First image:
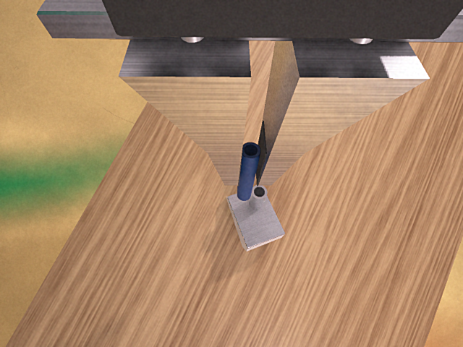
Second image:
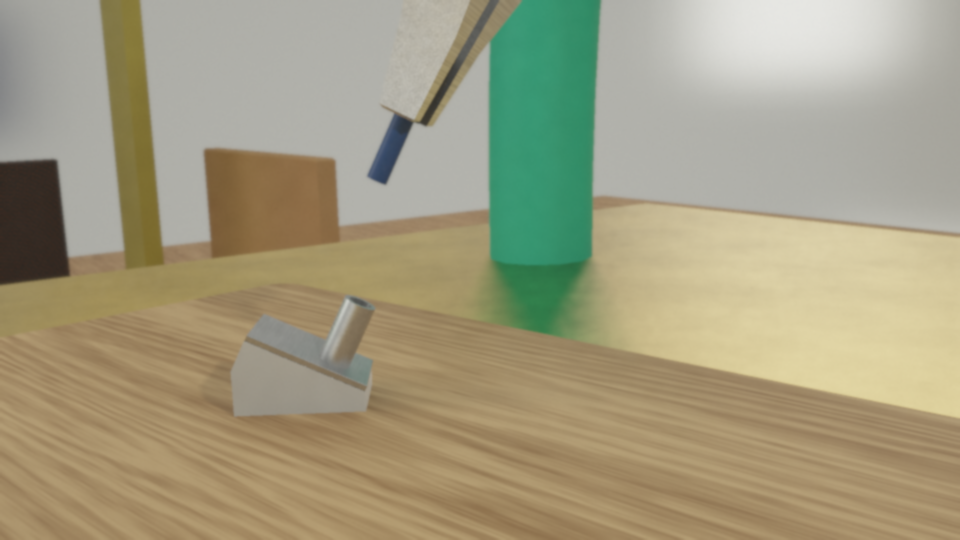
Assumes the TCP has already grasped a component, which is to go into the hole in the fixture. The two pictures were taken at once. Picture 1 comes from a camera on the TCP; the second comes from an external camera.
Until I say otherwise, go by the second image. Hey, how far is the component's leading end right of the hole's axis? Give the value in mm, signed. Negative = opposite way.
-13.9

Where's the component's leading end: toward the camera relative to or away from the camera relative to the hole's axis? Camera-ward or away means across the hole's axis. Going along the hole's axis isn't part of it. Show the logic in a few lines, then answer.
The second image: tip at [376, 180], hole at [360, 302]
The first image: tip at [243, 194], hole at [259, 191]
Let g be the gap along the axis, d the offset away from the second image's camera, and s the offset to the right in the second image
s ≈ -13.9 mm
In the second image it looks 48.8 mm out along the axis: 0.97 g + 0.24 d = 48.8
In the first image it looks -8.7 mm across the axis (right is positive): -0.77 d - 0.63 s = -8.7
Solving: g = 44.7 mm, d = 22.7 mm
Answer: Away
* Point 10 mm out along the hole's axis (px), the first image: [260, 186]
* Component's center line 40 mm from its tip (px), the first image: [249, 161]
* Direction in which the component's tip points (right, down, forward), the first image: [-0.01, 0.47, 0.88]
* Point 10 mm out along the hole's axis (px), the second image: [370, 279]
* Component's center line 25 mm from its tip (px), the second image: [400, 125]
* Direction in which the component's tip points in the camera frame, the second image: [-0.42, 0.90, 0.15]
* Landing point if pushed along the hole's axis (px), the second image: [334, 277]
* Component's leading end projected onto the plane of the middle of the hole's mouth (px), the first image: [240, 216]
